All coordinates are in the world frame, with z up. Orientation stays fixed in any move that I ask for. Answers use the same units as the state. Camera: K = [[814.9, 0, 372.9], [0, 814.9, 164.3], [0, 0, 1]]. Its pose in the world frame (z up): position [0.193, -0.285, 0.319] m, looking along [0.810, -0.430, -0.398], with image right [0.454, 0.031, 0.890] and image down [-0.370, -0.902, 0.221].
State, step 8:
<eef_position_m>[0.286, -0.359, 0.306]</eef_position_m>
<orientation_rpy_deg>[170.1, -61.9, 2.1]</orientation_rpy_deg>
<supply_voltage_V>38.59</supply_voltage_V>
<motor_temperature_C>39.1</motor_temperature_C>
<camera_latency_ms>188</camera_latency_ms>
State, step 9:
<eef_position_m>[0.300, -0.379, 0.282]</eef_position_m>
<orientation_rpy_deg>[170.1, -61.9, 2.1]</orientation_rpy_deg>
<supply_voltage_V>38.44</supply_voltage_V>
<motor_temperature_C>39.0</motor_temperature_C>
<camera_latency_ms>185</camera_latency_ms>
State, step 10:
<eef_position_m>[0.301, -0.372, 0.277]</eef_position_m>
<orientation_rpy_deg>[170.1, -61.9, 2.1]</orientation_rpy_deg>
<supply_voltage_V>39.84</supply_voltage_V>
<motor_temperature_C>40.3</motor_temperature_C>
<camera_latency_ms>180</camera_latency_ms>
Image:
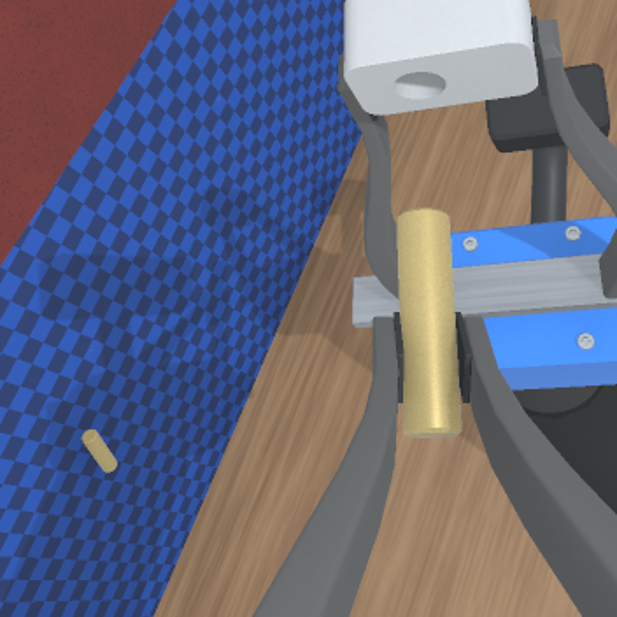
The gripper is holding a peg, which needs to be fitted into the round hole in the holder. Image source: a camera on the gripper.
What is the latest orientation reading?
[170.1, -61.9, 2.1]
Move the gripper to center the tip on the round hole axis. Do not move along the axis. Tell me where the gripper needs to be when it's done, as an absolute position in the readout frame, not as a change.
[0.297, -0.366, 0.279]
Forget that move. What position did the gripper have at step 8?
[0.286, -0.359, 0.306]
